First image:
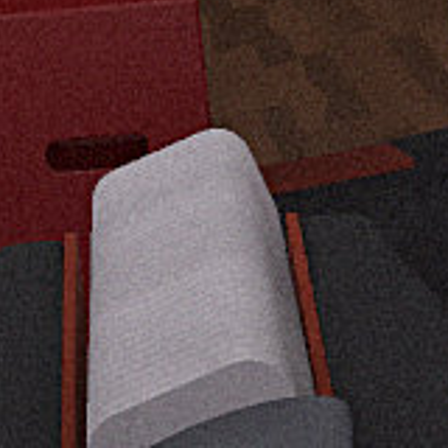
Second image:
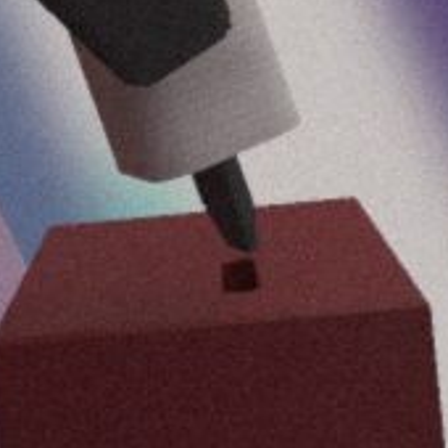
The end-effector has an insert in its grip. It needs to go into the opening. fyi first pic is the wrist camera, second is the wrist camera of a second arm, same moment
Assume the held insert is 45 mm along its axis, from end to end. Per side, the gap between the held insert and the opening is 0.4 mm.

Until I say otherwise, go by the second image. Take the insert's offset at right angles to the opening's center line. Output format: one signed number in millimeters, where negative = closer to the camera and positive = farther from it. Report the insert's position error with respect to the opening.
-5.2
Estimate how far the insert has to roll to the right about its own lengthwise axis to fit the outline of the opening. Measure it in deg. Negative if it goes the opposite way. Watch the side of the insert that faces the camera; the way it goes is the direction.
-19
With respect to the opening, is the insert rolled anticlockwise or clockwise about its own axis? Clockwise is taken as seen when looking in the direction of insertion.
anticlockwise
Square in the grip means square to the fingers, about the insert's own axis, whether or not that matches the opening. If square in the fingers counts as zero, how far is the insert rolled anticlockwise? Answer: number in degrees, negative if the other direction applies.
19
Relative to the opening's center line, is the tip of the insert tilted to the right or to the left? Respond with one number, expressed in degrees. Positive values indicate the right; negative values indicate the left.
14
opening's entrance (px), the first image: [97, 154]
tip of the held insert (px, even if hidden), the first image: [180, 157]
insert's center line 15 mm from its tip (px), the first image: [197, 345]
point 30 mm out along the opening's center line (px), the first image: [62, 419]
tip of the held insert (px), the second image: [242, 246]
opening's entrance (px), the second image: [238, 274]
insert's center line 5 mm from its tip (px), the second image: [207, 149]
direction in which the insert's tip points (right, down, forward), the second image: [0.35, 0.94, 0.00]
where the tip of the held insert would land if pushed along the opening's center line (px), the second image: [248, 303]
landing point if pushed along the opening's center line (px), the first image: [179, 141]
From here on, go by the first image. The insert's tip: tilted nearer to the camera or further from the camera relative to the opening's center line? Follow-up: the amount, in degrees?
14 deg nearer
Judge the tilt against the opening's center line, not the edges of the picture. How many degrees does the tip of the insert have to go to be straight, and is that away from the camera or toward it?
14°, away from the camera
